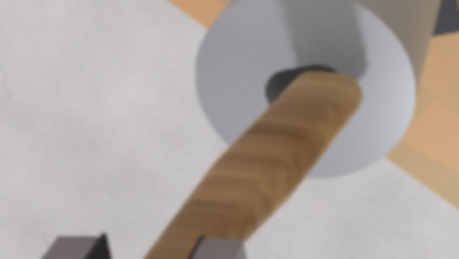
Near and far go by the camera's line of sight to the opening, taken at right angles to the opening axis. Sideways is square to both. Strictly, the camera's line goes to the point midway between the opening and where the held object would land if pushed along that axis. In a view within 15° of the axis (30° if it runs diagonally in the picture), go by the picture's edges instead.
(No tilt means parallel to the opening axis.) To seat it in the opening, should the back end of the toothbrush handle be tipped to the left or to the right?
right
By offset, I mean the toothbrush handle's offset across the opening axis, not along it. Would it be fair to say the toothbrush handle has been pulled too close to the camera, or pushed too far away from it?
pulled
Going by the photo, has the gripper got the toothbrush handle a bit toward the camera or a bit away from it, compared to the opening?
A bit toward the camera, 5 mm.
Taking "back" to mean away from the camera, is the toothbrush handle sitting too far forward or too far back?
too far forward
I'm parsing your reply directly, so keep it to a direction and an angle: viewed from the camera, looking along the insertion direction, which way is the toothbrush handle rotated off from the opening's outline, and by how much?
clockwise 12°
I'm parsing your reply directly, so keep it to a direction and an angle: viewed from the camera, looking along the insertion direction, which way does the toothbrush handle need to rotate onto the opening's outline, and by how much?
counterclockwise 12°
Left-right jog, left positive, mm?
5 mm
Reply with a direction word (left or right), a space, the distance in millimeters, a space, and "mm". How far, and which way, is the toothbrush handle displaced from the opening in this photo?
right 5 mm
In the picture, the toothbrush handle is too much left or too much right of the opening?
Too much right
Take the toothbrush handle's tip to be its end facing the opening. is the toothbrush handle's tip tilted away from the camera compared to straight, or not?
yes
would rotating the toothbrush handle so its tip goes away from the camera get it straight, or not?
no
